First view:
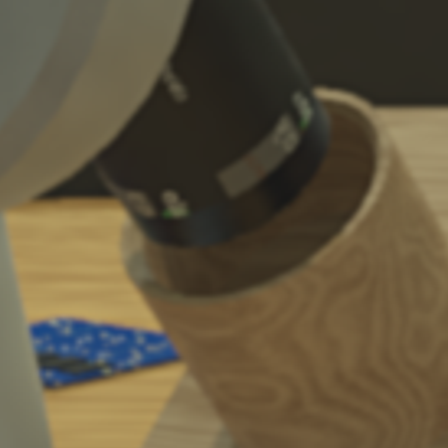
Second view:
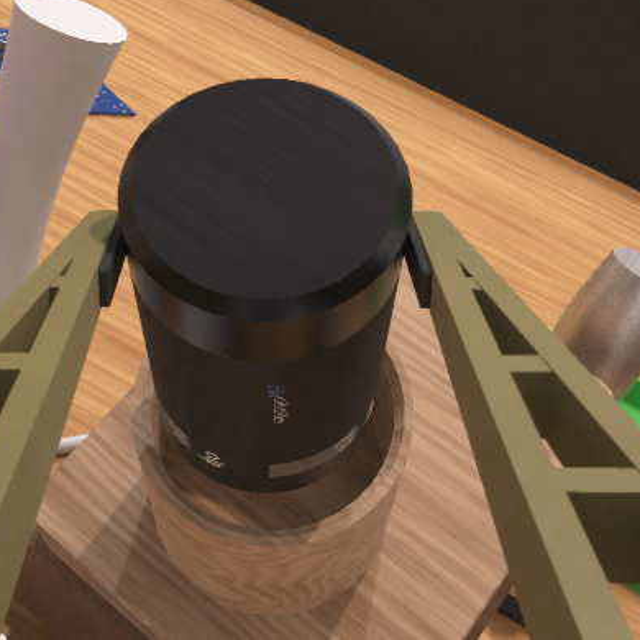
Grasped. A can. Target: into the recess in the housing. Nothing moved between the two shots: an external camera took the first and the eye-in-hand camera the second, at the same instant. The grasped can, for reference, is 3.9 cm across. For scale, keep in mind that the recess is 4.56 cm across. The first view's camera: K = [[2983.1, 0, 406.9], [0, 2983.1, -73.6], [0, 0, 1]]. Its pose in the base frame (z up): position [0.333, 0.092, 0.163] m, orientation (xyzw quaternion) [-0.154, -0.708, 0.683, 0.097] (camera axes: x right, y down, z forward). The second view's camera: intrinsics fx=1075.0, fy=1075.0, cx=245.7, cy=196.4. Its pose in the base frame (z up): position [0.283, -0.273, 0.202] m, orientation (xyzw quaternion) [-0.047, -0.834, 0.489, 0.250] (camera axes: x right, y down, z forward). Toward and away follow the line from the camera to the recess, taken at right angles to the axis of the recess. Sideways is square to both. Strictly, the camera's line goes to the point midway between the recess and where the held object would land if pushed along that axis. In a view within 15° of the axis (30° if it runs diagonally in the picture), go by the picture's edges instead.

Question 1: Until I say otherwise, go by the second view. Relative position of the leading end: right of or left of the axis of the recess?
Left
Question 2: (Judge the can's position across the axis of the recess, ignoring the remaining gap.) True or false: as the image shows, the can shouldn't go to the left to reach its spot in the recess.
True
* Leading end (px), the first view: (234, 174)
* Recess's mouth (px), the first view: (253, 194)
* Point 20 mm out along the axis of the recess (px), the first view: (205, 113)
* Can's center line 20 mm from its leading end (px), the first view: (184, 92)
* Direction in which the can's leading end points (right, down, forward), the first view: [0.39, 0.74, 0.54]
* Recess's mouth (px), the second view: (272, 404)
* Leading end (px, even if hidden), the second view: (266, 391)
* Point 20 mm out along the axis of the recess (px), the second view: (272, 356)
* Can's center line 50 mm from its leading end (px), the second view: (265, 246)
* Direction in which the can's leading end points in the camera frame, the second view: [0.02, 0.56, 0.82]
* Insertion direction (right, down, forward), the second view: [0.01, 0.57, 0.82]
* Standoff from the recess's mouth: 5.8 mm
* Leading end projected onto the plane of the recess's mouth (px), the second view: (266, 404)
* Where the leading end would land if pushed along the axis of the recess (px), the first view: (248, 197)
